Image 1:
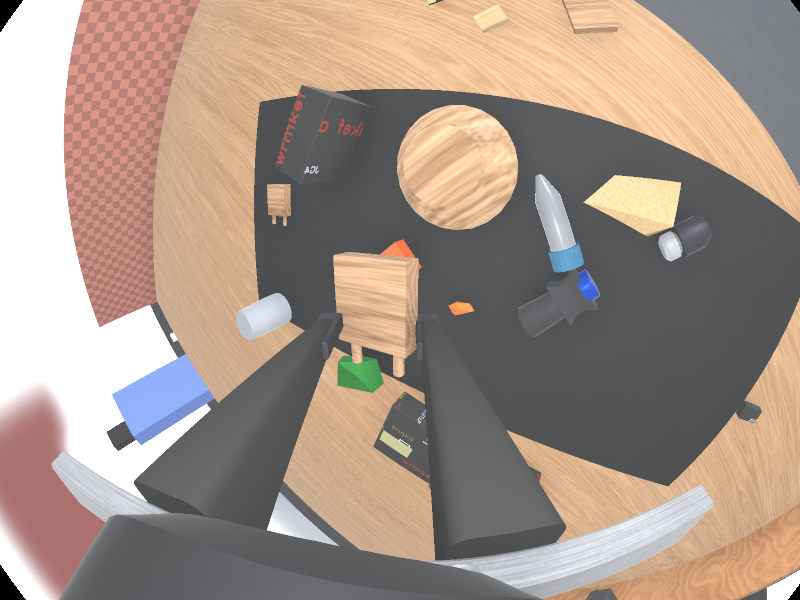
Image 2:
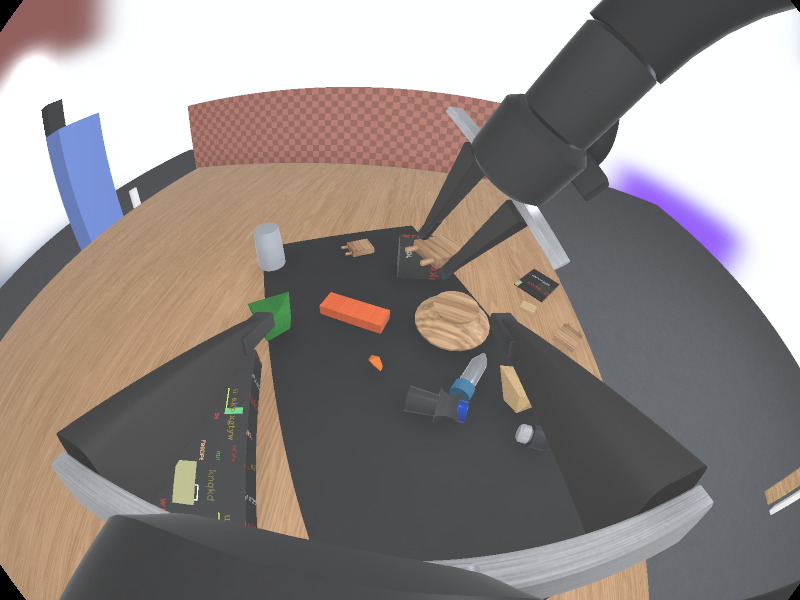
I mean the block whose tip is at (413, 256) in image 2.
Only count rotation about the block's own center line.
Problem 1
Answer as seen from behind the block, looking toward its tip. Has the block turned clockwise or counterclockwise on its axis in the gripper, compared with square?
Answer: clockwise
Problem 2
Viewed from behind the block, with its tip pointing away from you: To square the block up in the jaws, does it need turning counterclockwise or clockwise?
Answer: counterclockwise
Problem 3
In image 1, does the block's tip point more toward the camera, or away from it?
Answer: away
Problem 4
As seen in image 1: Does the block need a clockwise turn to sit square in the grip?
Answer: no
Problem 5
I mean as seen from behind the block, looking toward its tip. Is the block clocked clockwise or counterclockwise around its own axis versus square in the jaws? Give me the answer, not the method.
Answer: clockwise
